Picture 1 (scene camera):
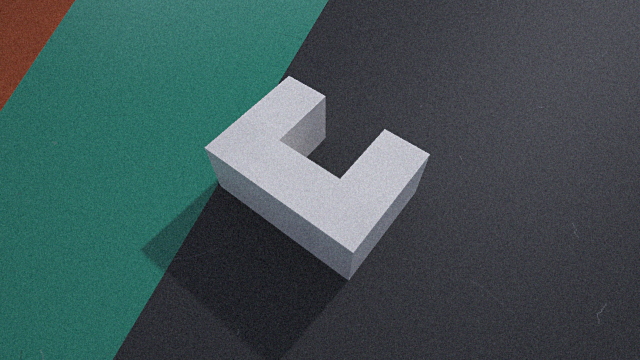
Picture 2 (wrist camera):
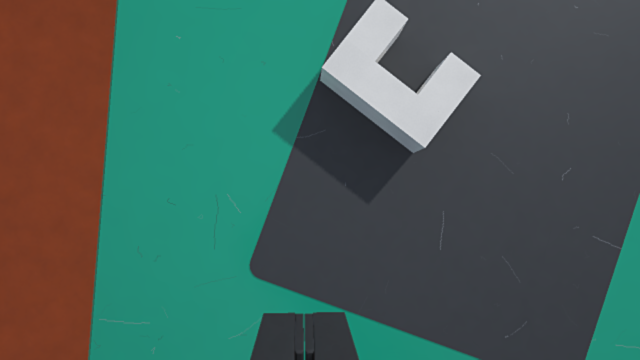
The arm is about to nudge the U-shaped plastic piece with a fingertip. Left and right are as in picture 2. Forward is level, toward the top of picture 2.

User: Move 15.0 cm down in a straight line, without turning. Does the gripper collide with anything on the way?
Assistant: No.
